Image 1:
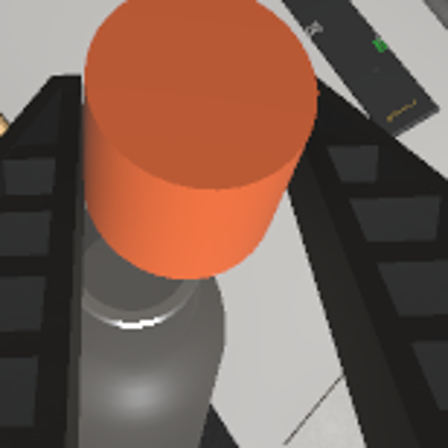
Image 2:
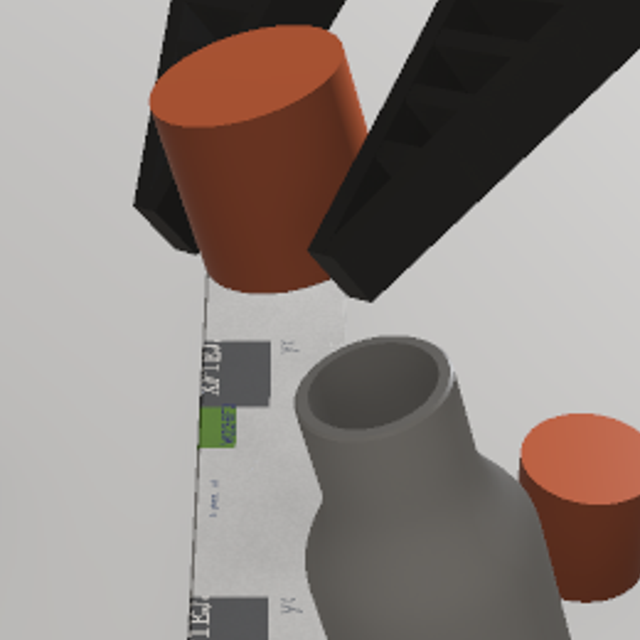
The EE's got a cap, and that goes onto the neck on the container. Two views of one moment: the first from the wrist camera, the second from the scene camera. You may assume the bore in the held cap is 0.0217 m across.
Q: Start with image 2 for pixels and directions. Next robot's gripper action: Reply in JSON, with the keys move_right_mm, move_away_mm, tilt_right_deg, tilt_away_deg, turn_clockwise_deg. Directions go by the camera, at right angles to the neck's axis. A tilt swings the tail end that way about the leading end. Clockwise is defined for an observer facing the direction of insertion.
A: {"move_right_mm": 3.6, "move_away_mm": -4.7, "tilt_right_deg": 0, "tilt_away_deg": -3, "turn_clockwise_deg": 0}
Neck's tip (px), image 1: (130, 246)
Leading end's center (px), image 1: (178, 177)
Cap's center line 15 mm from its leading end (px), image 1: (191, 118)
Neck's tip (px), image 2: (372, 385)
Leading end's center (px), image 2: (298, 239)
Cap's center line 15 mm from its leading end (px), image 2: (266, 138)
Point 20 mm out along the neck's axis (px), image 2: (335, 260)
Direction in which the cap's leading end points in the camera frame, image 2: [0.28, 0.84, 0.47]
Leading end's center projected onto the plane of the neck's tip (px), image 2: (340, 372)
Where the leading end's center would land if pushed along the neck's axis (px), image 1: (171, 248)
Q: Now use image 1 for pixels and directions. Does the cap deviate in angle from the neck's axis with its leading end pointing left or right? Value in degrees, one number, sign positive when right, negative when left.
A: -3
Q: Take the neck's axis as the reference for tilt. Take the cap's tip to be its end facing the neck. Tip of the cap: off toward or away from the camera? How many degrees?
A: Away, 2°
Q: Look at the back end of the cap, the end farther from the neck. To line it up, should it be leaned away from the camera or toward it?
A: Away
